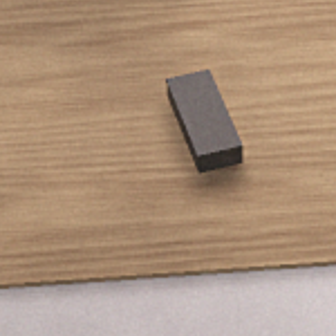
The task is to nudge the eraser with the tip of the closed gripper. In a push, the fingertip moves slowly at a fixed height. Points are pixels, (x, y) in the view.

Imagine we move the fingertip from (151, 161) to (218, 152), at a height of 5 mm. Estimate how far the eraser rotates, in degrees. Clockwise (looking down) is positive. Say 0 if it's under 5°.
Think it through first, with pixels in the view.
In the view, it goes mostly right.
The center of mass is at (204, 120).
The push's line passes below the center of mass.
Pushing right, below the center of mass, turns it counterclockwise.
Answer: -38
